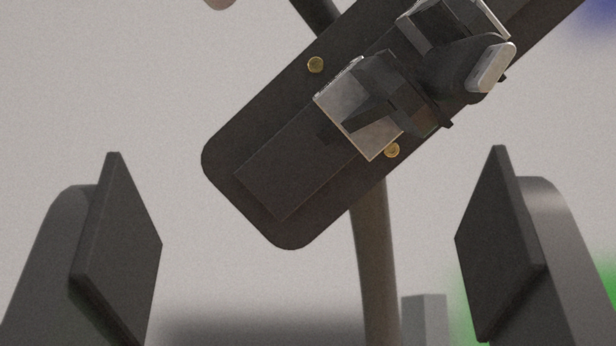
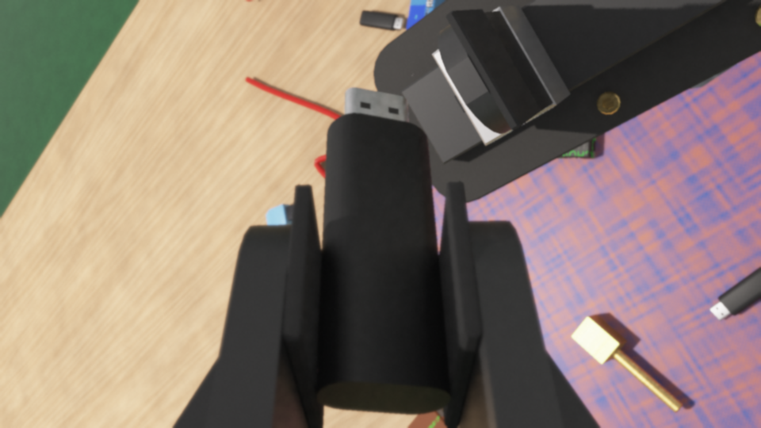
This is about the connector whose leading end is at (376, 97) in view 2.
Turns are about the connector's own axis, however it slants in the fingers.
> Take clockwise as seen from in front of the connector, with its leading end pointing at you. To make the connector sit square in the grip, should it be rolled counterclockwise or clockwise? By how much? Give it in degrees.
clockwise, 16°
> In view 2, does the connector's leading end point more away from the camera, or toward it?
away
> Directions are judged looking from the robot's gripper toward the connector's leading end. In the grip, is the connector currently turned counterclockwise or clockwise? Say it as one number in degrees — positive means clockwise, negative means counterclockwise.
+16
